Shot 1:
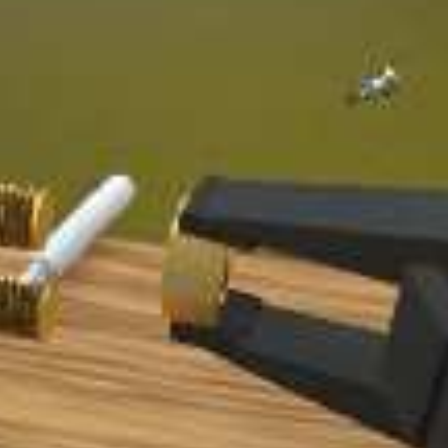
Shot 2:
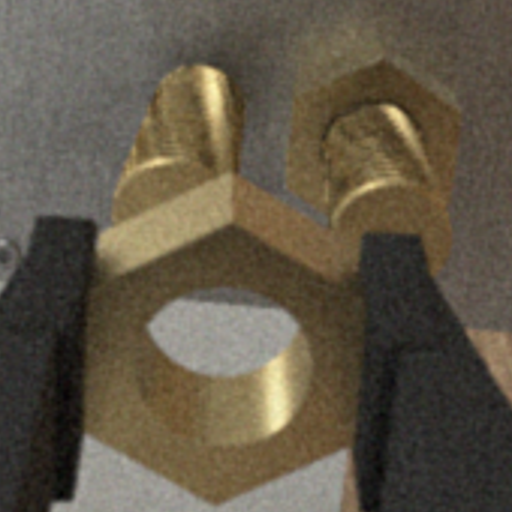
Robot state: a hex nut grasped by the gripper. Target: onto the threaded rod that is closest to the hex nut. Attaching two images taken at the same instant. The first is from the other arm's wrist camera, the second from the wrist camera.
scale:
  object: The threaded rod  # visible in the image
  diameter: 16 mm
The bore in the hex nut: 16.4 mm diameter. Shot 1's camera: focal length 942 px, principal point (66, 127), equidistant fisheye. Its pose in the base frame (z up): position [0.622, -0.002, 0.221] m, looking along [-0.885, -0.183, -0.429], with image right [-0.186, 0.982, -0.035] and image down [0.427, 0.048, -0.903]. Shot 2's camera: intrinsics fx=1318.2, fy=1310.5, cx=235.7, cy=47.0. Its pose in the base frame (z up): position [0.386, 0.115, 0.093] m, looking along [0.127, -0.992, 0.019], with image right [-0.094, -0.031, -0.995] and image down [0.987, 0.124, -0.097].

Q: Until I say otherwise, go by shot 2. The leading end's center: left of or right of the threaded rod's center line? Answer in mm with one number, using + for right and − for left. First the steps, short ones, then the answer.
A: Leading end at (223, 304), threaded rod at (171, 216)
Gap along the axis ≈ 31.5 mm
Pushed straight on, it lands at (235, 201)
Its miss has a component of 60.4 px right
Scale that way ≈ 7.89 px/mm
Offset = 60.4 / 7.89 = 7.7 mm
=> 7.7
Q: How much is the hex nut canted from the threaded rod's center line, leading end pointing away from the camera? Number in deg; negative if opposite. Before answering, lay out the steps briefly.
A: Leading end at (223, 304)
10 mm back along its center line: (223, 350)
If it were straight, that would be at (218, 347)
The difference has a component of 1.6 px away from the camera
At about 9.56 px/mm, that's 1.6 / 9.56 = 0.2 mm
Its rear end leans asin(0.2 / 10) = 1° that way, so its leading end points towards the camera
=> -1
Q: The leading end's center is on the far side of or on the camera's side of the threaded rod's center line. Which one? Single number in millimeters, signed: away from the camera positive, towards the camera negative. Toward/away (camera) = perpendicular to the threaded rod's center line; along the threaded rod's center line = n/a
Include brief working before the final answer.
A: Shot 2: leading end at (223, 304), threaded rod at (171, 216)
Shot 1: leading end at (172, 258), threaded rod at (44, 221)
Let g be the gap along the axis, d the offset away from shot 2's camera, and s the offset to the right in shot 2
s ≈ 7.6 mm
In shot 2 it looks 7.5 mm out along the axis: 0.36 g + 0.93 d - 0.06 s = 7.5
In shot 1 it looks 32.1 mm out along the axis: 0.96 g - 0.25 d + 0.13 s = 32.1
Solving: g = 31.5 mm, d = -3.6 mm
=> -3.6
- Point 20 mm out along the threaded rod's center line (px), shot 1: (123, 231)
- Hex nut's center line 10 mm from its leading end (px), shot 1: (212, 265)
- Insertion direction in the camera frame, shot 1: [-0.96, -0.09, 0.27]
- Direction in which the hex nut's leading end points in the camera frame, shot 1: [-0.95, -0.15, 0.27]
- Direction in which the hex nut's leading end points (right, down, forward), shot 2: [-0.01, -0.25, 0.97]
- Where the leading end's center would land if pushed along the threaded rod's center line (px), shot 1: (49, 242)
